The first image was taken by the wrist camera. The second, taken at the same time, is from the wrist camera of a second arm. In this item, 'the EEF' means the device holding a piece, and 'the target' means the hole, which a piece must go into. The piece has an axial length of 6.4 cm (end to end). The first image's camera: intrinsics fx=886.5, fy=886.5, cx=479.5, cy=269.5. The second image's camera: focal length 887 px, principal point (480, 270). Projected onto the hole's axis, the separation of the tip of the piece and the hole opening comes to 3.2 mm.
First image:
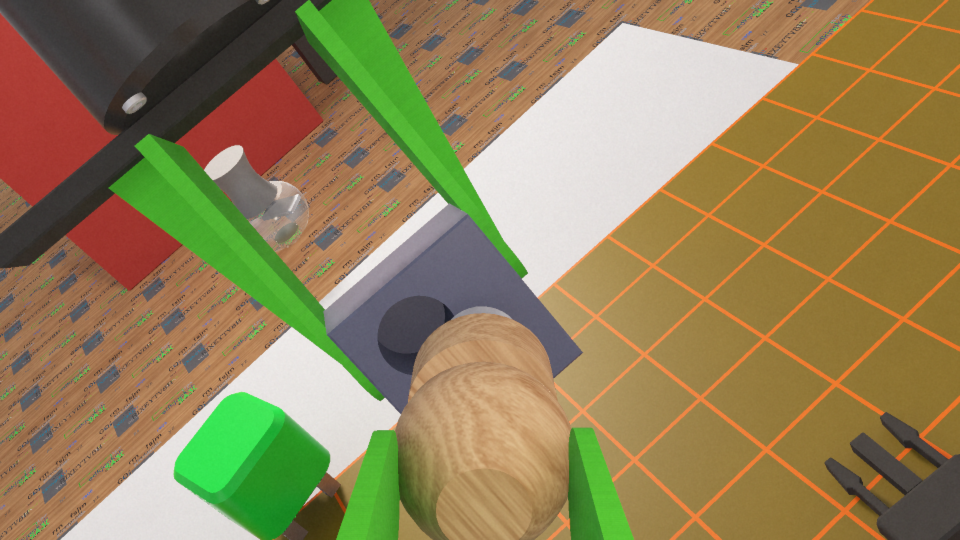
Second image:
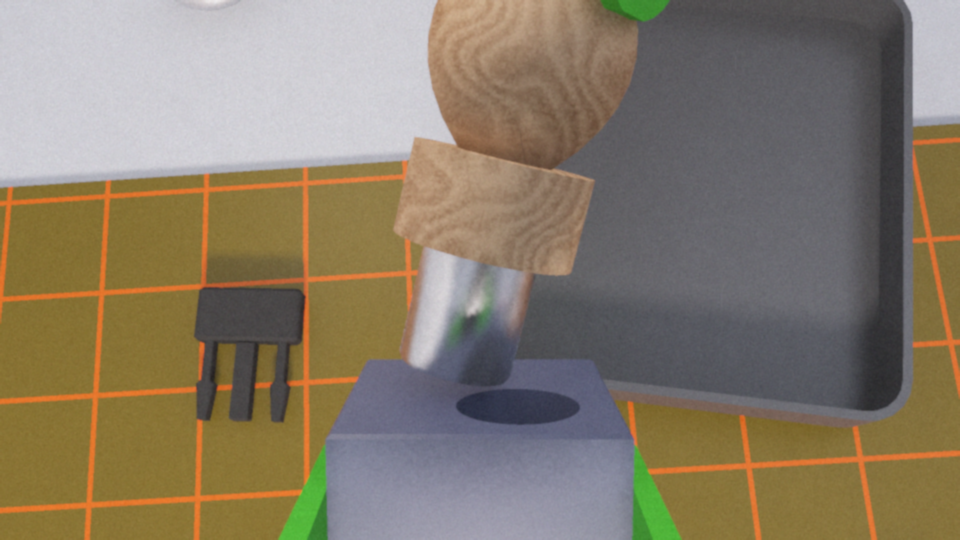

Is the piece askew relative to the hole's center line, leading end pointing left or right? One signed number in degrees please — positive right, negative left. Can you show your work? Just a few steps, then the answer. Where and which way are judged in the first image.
Leading end at (481, 343)
50 mm back along its center line: (483, 461)
If it were straight, that would be at (545, 420)
The difference has a component of 60.2 px left
At about 6.19 px/mm, that's 60.2 / 6.19 = 9.7 mm
Its tail end leans asin(9.7 / 50) = 11° that way, so its leading end points right
=> +11
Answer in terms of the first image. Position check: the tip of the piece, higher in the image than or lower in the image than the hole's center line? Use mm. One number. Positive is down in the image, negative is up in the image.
+1.4
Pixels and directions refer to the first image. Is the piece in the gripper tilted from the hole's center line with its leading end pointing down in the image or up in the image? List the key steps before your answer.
Leading end at (481, 343)
50 mm back along its center line: (483, 461)
If it were straight, that would be at (545, 420)
The difference has a component of 39.8 px down in the image
At about 6.05 px/mm, that's 39.8 / 6.05 = 6.6 mm
Its tail end leans asin(6.6 / 50) = 8° that way, so its leading end points up in the image
=> Up
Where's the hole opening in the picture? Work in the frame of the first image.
(418, 335)
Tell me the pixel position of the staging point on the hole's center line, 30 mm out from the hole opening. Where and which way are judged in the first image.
(440, 375)
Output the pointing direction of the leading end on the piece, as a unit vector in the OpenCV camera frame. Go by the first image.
[0.00, -0.30, 0.96]
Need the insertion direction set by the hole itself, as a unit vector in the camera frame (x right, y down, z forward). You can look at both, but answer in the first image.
[-0.20, -0.16, 0.97]
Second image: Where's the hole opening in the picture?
(517, 405)
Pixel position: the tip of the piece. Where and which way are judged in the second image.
(454, 366)
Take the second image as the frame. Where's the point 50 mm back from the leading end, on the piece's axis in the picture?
(535, 32)
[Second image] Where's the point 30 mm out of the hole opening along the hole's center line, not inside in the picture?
(519, 190)
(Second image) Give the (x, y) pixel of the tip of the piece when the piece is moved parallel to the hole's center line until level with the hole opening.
(454, 387)
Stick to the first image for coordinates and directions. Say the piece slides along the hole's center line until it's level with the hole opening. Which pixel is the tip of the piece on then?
(478, 339)
